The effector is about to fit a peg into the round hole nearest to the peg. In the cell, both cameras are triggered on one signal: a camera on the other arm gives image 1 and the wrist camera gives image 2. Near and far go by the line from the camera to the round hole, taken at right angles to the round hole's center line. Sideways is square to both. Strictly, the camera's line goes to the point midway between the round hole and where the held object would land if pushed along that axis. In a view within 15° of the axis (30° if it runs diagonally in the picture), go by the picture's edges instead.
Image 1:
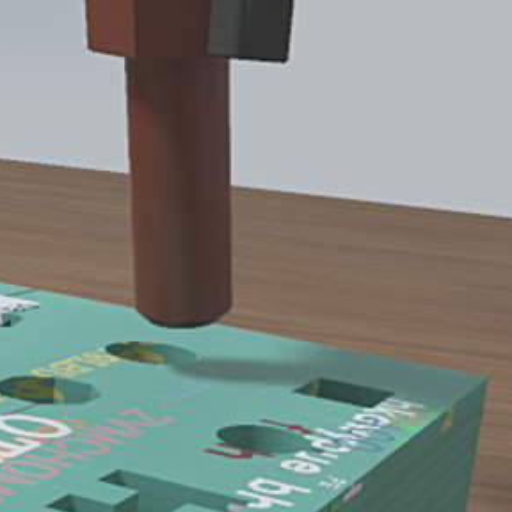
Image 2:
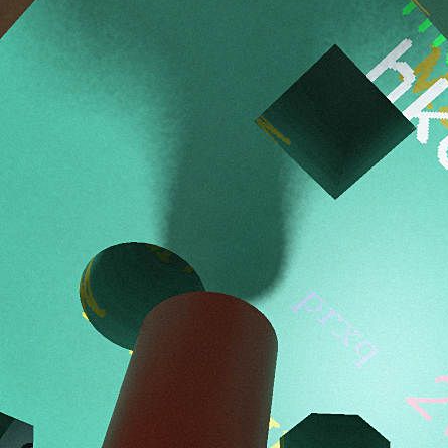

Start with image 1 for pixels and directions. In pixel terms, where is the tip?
(183, 317)
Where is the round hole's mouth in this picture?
(152, 352)
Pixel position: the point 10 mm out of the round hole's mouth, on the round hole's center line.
(157, 296)
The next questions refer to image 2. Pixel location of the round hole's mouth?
(143, 299)
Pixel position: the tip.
(211, 333)
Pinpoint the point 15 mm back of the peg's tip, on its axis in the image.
(191, 427)
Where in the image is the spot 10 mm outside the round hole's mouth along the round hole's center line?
(117, 341)
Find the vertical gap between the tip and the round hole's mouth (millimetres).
8.9 mm
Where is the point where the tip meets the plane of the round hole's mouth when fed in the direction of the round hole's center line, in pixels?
(227, 296)
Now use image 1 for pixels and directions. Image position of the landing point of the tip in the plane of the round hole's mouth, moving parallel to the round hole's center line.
(178, 368)
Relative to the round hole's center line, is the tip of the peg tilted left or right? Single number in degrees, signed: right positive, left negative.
7
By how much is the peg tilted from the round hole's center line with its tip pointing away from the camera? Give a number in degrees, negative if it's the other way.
7
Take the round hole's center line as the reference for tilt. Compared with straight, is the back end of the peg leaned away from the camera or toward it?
Toward the camera
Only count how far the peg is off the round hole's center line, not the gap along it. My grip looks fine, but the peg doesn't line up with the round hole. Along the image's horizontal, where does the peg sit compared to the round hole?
To the right of it.
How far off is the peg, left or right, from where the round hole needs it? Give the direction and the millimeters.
4.8 mm right
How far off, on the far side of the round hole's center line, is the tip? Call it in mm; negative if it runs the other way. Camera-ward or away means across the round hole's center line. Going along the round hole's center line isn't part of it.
-10.1
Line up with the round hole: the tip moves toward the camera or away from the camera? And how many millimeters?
away, 10.1 mm
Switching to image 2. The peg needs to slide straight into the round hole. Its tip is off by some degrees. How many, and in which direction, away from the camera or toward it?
6 degrees, toward the camera.
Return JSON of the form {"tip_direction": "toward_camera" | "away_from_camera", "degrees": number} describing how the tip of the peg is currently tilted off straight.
{"tip_direction": "toward_camera", "degrees": 6}
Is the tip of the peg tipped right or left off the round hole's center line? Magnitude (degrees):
left, 8°
